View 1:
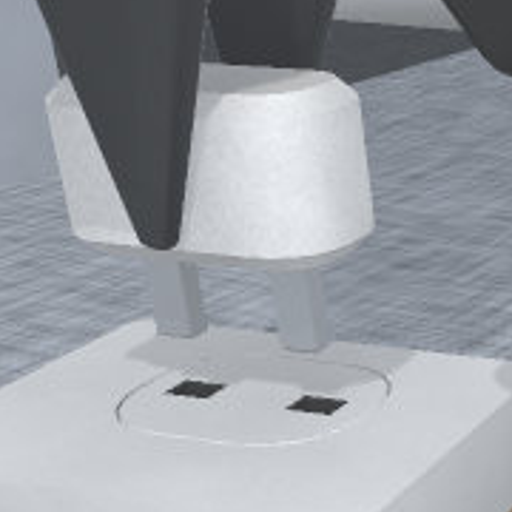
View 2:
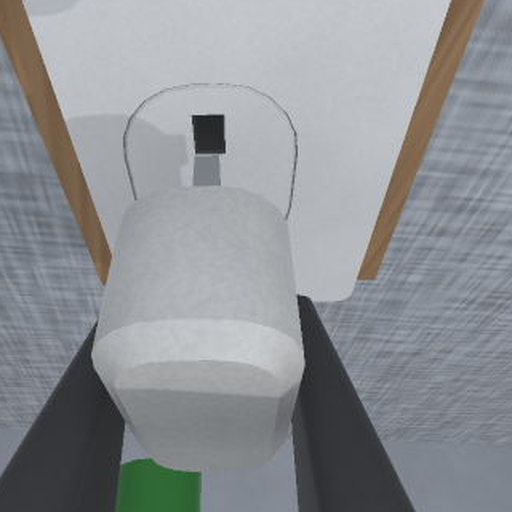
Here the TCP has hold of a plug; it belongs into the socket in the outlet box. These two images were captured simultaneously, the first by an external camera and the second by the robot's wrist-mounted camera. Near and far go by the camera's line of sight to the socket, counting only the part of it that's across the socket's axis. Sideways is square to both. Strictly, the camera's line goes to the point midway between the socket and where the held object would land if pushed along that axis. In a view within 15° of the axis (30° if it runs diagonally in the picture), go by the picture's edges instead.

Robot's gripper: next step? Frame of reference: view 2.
It's lined up and straight, so slide it straight in.
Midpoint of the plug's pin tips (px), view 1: [244, 340]
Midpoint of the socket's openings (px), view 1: [255, 397]
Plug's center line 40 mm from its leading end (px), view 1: [200, 80]
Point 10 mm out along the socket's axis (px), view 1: [245, 337]
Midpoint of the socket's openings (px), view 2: [212, 184]
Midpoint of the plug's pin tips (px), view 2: [211, 218]
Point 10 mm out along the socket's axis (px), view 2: [211, 218]
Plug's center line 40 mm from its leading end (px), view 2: [205, 427]
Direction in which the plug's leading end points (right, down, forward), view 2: [0.00, -0.79, 0.61]
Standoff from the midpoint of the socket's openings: 9.5 mm
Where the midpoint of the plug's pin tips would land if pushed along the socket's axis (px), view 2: [212, 185]
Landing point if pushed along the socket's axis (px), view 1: [253, 396]
